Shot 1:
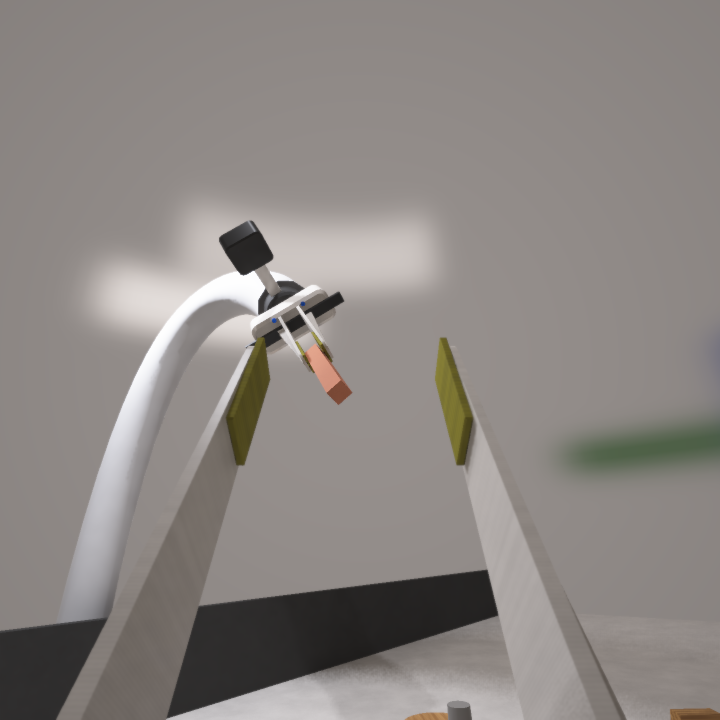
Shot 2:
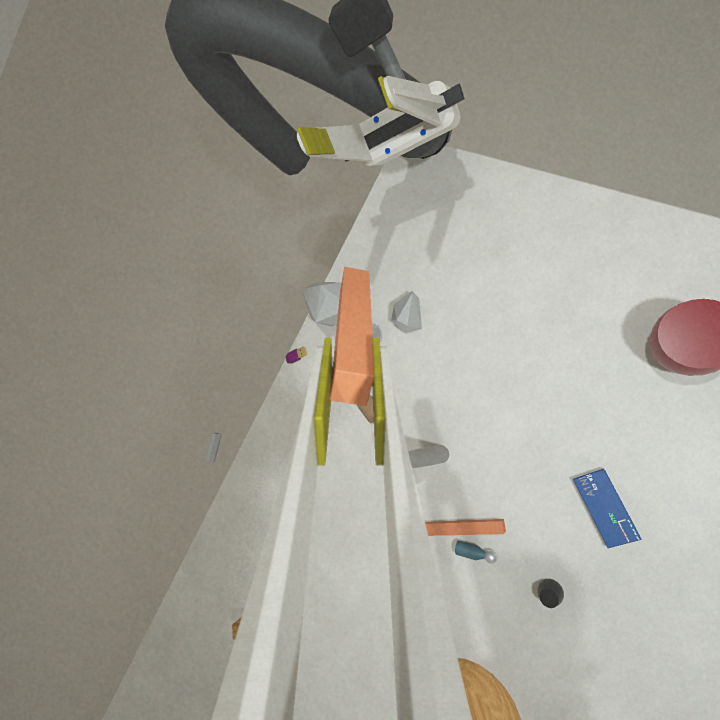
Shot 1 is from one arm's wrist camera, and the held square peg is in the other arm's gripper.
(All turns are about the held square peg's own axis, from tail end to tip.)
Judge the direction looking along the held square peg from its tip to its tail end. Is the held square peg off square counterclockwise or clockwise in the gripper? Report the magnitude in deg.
counterclockwise, 11°
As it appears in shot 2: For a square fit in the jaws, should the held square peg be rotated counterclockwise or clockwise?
counterclockwise
